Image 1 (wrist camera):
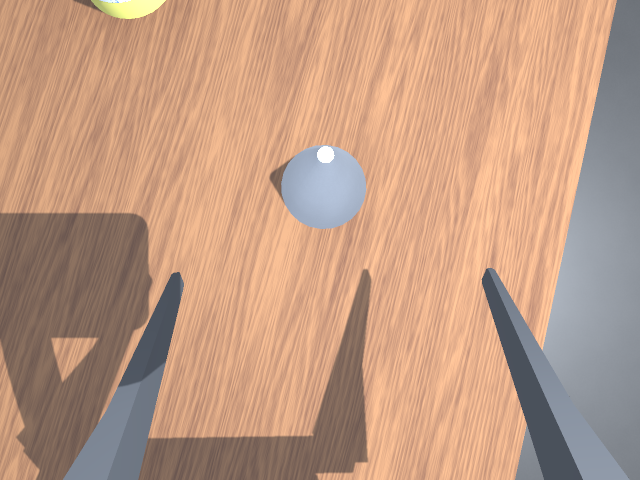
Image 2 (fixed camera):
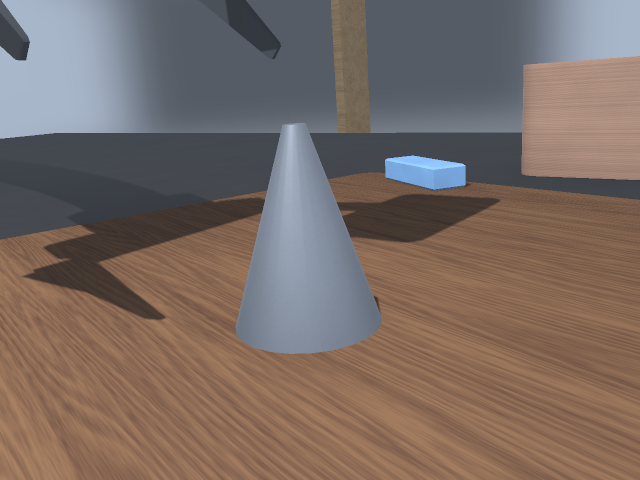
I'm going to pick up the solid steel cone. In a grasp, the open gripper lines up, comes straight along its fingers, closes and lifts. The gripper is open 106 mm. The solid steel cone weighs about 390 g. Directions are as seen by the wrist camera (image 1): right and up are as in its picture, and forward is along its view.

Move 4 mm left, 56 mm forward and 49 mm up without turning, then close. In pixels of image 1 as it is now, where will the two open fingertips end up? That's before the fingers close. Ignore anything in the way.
(212, 165) and (429, 163)

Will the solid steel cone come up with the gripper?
Yes
